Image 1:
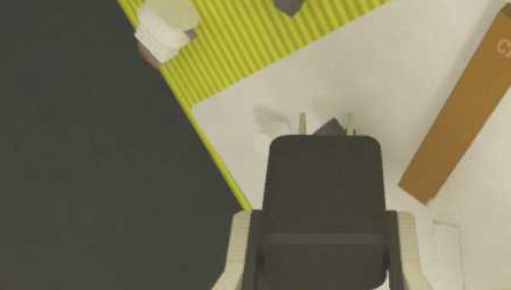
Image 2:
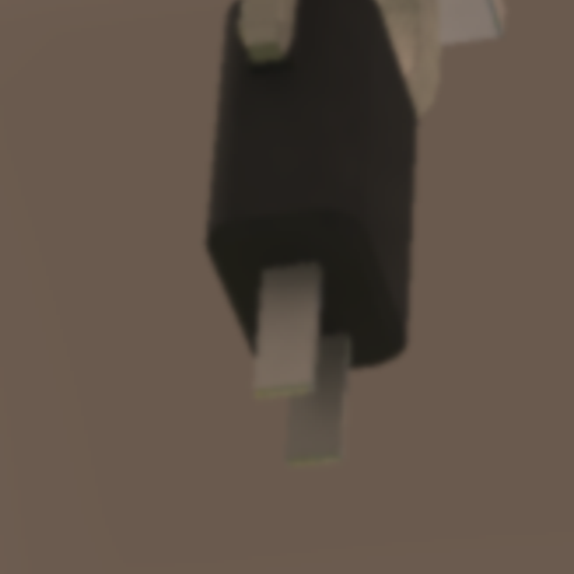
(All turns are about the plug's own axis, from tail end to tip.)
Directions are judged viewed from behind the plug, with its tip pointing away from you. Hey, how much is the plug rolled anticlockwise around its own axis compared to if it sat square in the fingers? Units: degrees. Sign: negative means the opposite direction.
0.0
